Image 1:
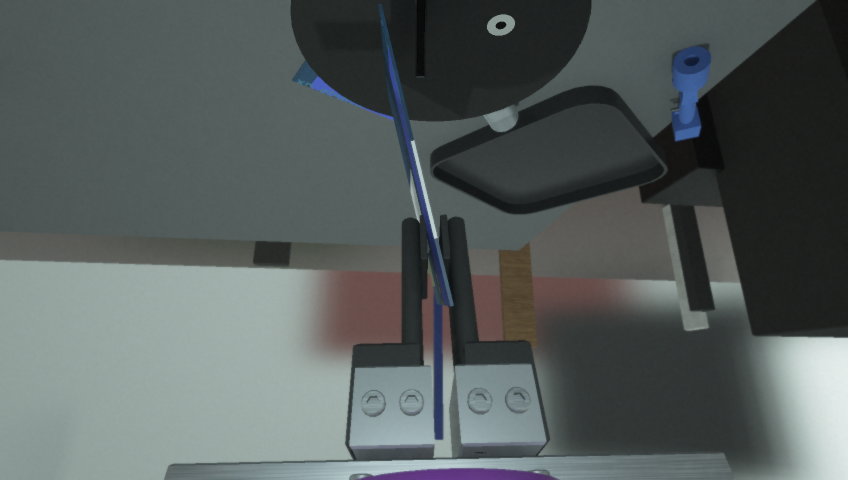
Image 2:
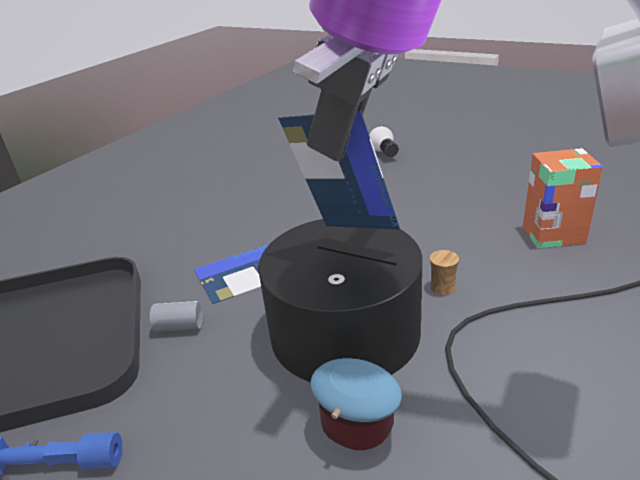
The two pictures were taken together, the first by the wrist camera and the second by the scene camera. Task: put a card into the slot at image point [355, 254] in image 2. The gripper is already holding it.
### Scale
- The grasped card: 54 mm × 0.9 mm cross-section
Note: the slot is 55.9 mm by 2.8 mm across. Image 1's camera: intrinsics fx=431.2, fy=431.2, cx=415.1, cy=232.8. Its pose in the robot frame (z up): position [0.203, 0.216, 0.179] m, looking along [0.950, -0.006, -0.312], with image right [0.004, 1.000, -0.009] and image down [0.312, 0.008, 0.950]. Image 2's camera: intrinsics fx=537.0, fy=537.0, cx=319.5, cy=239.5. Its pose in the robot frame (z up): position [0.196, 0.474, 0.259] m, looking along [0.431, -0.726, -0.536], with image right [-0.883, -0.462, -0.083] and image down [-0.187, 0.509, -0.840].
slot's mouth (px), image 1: [421, 24]
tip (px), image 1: [385, 56]
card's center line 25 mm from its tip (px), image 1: [401, 124]
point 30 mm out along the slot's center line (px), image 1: [420, 97]
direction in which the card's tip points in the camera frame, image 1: [-0.22, -0.96, 0.14]
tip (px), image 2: [362, 227]
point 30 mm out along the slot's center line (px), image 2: [353, 214]
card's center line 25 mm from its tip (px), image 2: [350, 198]
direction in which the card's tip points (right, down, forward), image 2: [0.33, 0.72, 0.61]
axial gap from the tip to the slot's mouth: 13.5 mm
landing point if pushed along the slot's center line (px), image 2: [362, 245]
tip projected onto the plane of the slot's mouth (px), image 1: [386, 25]

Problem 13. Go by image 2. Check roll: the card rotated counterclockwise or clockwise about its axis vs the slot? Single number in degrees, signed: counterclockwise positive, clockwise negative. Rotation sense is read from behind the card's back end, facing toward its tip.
0

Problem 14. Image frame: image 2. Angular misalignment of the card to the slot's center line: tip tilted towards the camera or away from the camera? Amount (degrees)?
8° away

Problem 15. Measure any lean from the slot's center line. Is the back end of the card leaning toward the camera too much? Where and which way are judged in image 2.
Yes

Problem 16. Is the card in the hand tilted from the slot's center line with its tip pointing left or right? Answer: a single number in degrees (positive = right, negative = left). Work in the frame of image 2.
15

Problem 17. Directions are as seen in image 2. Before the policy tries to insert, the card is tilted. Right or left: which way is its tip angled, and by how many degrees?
Right, 15 degrees

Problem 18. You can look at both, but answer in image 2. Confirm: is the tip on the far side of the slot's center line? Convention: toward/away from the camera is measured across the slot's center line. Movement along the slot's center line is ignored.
yes

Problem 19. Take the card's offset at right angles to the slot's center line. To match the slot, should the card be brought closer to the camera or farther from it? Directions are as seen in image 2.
Closer

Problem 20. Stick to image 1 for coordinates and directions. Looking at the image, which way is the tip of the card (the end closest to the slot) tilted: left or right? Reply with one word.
left

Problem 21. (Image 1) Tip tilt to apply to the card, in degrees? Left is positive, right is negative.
-14°
